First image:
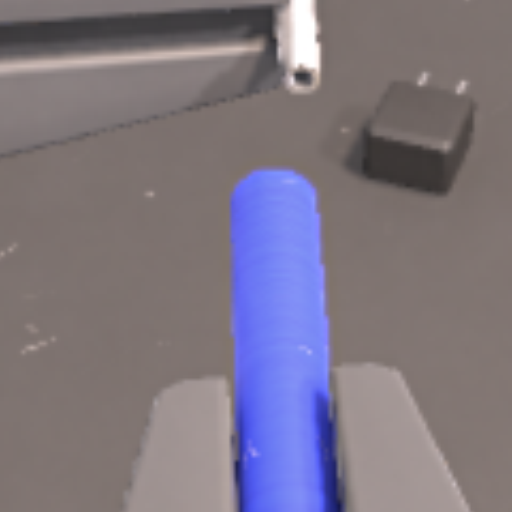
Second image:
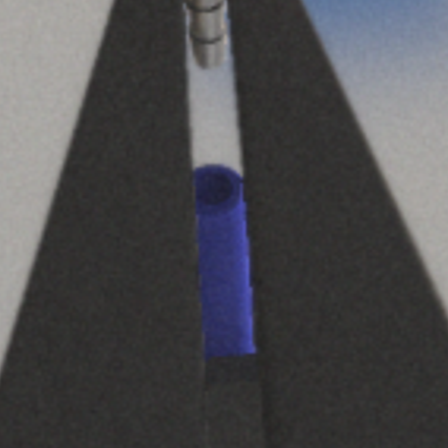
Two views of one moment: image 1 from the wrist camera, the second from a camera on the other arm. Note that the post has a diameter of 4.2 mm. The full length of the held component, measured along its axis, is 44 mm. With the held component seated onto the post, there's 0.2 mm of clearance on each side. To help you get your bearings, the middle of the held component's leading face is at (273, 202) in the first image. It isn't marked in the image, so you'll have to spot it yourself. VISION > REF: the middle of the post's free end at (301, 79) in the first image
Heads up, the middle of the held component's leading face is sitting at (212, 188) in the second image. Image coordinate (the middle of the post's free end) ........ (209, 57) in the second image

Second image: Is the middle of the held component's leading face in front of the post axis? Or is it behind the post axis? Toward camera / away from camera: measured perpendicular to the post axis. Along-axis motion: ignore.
in front
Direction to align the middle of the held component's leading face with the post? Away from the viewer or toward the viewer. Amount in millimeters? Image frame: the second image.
3.7 mm away
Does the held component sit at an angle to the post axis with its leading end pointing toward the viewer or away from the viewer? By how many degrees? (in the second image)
1.5 degrees away
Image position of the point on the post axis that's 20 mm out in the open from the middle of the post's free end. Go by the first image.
(318, 210)
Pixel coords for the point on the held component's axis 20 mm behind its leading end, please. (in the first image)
(281, 358)
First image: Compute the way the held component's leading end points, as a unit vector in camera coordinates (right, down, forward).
[-0.09, -0.62, 0.78]
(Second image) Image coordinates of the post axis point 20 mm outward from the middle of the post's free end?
(217, 174)
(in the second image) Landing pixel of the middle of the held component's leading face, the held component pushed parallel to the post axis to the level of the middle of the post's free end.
(204, 85)
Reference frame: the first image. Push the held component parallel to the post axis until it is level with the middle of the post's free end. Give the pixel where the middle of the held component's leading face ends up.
(262, 89)
